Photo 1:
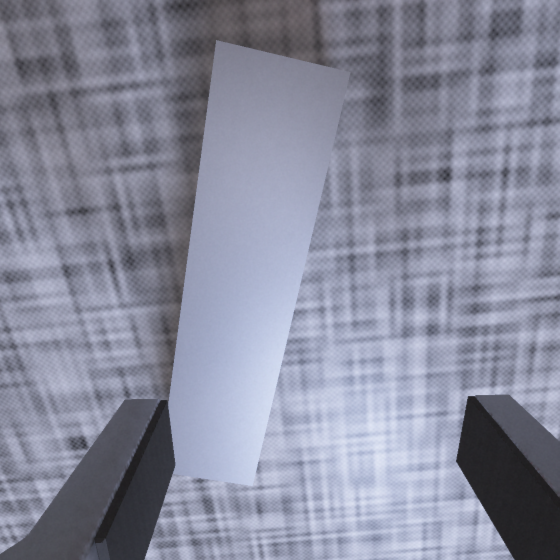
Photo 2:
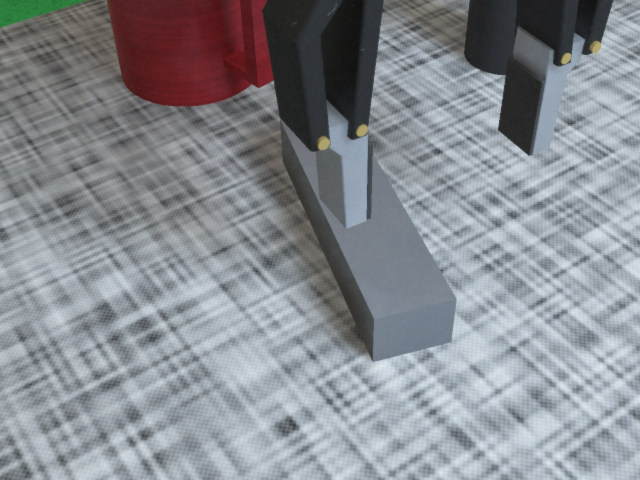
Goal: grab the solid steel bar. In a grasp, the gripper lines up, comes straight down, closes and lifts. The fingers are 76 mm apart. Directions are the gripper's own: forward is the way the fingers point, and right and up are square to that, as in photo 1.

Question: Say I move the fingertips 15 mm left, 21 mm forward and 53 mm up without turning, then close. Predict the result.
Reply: The fingers miss it, and close on air.

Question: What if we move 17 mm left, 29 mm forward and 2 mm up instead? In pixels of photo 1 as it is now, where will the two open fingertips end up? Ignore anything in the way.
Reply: (145, 367) and (370, 365)

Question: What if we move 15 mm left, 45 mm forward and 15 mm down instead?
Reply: (170, 383) and (363, 381)
